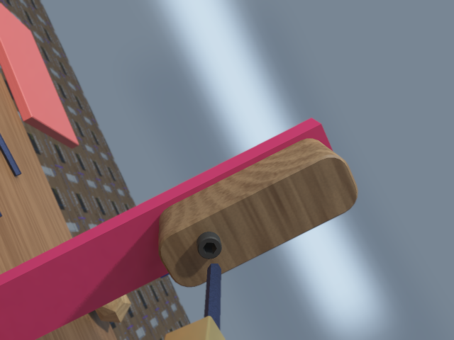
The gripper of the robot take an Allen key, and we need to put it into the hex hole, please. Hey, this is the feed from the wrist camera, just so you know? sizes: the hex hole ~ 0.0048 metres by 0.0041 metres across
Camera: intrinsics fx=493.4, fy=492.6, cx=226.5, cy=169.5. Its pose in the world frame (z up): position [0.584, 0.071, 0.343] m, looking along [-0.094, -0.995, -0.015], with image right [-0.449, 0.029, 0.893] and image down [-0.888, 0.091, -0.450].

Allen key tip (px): (214, 268)
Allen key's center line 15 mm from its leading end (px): (213, 296)
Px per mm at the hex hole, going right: 3.1
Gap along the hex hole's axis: 12 mm
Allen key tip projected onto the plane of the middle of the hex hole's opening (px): (210, 251)
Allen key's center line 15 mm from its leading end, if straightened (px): (219, 293)
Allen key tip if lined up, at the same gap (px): (213, 264)
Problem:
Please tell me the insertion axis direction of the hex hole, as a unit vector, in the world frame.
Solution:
[0.22, -0.98, 0.00]
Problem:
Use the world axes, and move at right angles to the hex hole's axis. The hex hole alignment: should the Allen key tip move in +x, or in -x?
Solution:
+x
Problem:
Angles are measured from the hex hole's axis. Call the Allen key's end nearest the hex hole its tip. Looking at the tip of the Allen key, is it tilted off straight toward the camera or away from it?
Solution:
Toward
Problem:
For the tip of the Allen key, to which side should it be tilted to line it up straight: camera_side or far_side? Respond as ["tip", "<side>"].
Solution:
["tip", "far_side"]
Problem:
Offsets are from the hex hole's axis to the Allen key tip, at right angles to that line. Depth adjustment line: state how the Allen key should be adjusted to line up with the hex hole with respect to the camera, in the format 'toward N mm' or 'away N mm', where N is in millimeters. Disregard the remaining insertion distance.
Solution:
toward 1 mm
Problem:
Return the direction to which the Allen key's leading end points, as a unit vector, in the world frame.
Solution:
[0.21, -0.97, 0.14]
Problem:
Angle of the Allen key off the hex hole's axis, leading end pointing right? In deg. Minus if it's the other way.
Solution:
8
